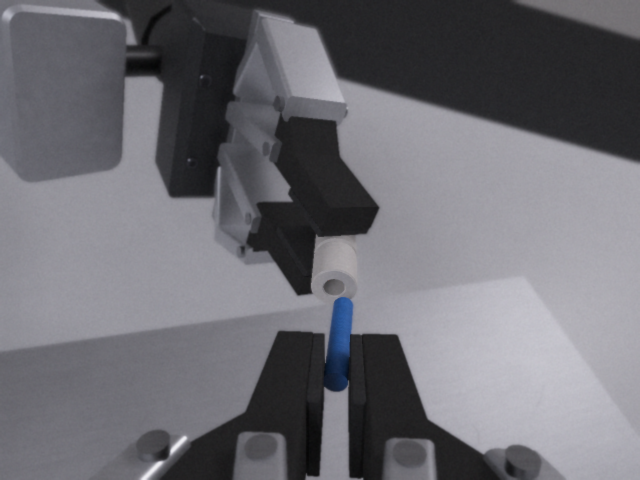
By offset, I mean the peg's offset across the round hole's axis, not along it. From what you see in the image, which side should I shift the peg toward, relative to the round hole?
The left

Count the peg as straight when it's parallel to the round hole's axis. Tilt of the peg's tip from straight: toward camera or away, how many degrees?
Away, 8°

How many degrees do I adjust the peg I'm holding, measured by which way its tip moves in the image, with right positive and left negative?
-3°

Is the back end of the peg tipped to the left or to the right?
left

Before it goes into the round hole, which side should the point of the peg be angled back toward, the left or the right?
It should be angled back toward the left.

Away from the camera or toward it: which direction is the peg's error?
Away from the camera.

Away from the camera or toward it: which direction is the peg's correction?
Toward the camera.

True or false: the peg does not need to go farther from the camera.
True
